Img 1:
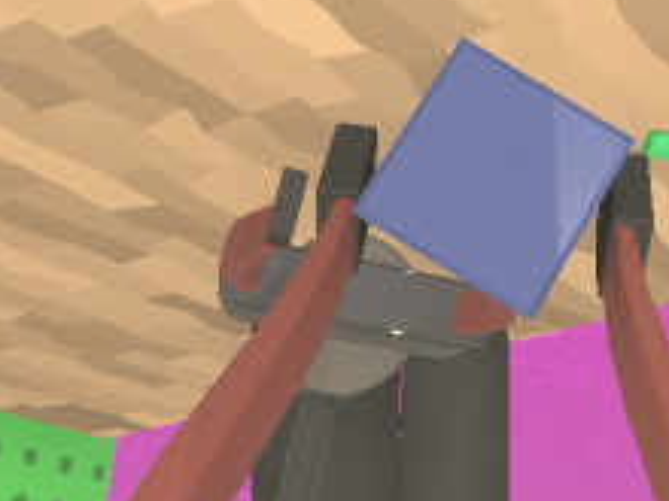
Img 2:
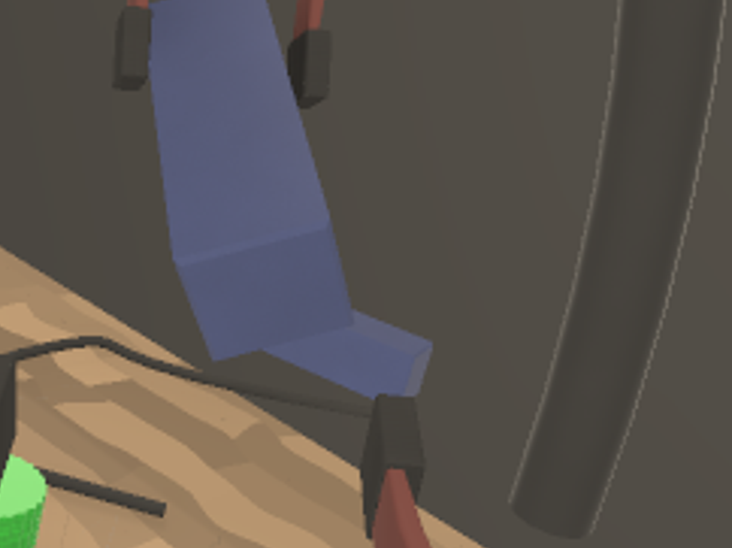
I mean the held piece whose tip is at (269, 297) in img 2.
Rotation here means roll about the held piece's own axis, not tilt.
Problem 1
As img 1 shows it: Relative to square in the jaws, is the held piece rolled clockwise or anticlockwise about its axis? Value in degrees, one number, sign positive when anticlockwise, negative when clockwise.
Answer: -25
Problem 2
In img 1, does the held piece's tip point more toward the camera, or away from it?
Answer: away
